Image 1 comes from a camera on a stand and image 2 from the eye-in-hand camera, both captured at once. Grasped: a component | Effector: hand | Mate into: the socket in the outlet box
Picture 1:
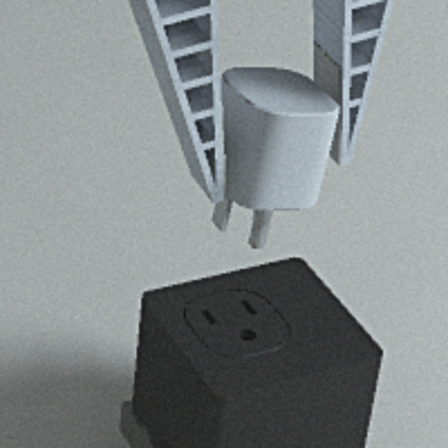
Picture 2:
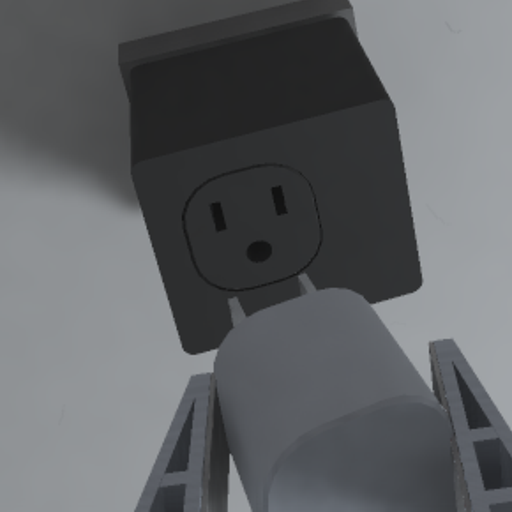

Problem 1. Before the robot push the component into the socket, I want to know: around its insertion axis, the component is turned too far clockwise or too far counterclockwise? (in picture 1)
Too far clockwise

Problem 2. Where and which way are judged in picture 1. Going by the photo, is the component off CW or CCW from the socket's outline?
It's off 3° CW.

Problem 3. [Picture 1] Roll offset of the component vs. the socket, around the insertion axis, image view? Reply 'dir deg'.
cw 3

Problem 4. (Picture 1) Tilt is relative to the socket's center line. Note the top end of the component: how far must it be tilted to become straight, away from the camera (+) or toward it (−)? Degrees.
-10°

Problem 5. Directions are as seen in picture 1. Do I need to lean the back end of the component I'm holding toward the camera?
Yes.

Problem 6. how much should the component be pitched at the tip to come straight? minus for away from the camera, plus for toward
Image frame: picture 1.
-10°

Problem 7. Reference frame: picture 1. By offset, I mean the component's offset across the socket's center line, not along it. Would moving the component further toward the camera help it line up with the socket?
Yes

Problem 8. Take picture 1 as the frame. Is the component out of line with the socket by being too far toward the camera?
No

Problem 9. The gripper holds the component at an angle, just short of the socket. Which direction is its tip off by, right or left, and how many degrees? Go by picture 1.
Left, 5 degrees

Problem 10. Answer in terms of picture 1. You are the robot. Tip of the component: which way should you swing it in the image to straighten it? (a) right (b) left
a

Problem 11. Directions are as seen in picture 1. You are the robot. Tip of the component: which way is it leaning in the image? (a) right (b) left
b
